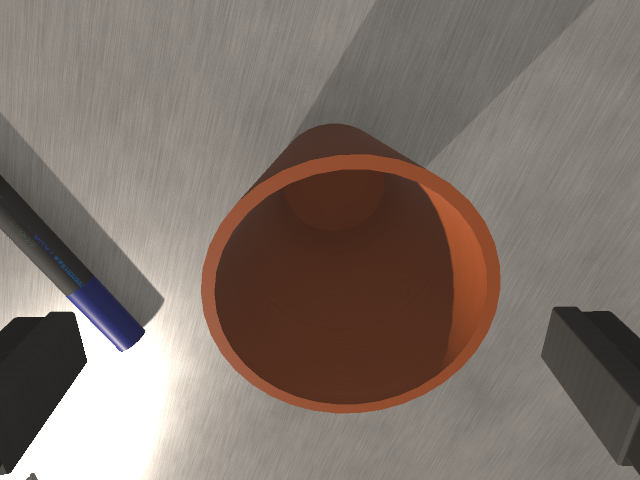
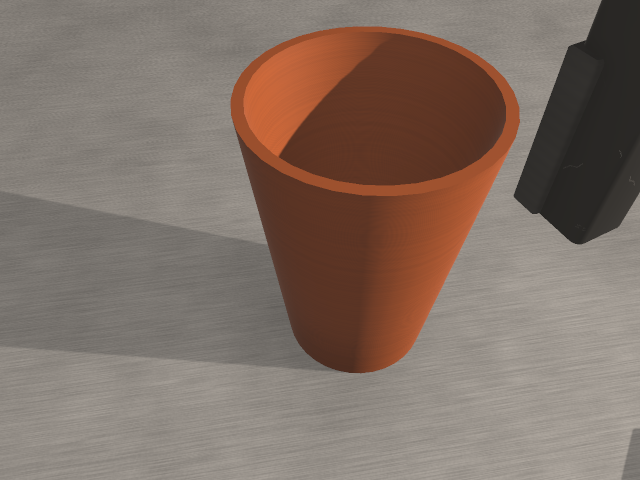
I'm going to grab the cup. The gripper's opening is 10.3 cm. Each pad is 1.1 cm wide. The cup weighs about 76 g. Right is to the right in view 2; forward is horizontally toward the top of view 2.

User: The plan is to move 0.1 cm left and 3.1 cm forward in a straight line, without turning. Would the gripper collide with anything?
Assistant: No.
